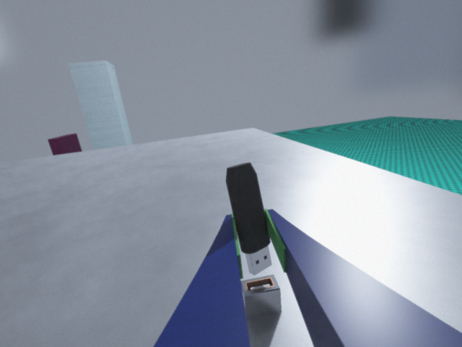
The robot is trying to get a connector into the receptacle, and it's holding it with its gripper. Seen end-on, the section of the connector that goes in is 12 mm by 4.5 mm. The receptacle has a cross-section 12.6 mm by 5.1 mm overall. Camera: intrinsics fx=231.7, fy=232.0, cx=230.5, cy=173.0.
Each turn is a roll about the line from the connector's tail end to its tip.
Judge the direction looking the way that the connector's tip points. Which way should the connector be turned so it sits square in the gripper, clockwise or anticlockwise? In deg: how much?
30° clockwise
